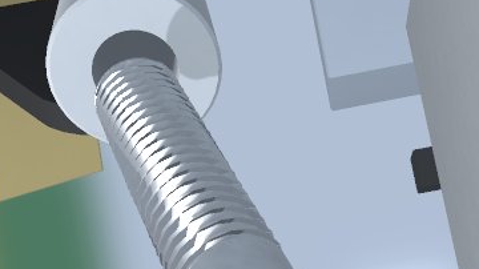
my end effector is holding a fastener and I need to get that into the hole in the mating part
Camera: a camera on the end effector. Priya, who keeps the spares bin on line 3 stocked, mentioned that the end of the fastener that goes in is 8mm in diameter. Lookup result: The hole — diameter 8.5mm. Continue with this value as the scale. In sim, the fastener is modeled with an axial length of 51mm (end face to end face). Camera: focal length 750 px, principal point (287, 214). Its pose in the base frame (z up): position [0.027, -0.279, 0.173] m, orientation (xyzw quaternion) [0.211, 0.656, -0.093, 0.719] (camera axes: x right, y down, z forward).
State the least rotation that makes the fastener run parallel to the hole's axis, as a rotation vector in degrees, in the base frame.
[9, 7, 8]
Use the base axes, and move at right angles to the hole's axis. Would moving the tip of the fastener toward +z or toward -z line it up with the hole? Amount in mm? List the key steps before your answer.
Move to the right ≈ 0.0 mm, along [0.29, 0.04, -0.96]
Move further from the camera ≈ 0.2 mm, along [0.81, 0.52, 0.26]
z: 0.0 × -0.96 + 0.2 × 0.26 = 0.1 mm
Answer: +z, 0.1 mm
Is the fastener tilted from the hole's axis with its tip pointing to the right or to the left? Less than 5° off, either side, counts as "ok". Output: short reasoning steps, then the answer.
Tip at (136, 95)
20 mm back along its center line: (202, 223)
If it were straight, that would be at (138, 210)
The difference has a component of 64.2 px to the right
At about 14.18 px/mm, that's 64.2 / 14.18 = 4.5 mm
Its tail end leans asin(4.5 / 20) = 13° that way, so its tip points to the left
Answer: left
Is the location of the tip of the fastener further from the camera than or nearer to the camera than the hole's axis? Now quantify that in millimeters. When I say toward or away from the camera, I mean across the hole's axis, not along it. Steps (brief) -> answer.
Tip at (136, 95), hole at (136, 71)
Gap along the axis ≈ 6.2 mm
Pushed straight in, it lands at (135, 70)
Its miss has a component of 1.8 px nearer to the camera
Scale that way ≈ 9.59 px/mm
Offset = 1.8 / 9.59 = 0.2 mm
Answer: nearer, 0.2 mm
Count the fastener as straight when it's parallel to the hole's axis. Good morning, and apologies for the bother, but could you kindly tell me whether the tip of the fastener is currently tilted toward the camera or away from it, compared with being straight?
Toward
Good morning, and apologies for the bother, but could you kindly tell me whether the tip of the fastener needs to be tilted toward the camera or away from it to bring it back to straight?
Away
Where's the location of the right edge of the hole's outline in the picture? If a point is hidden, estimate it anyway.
(179, 72)
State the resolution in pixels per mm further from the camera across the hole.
9.6
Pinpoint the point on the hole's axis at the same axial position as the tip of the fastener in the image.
(136, 97)
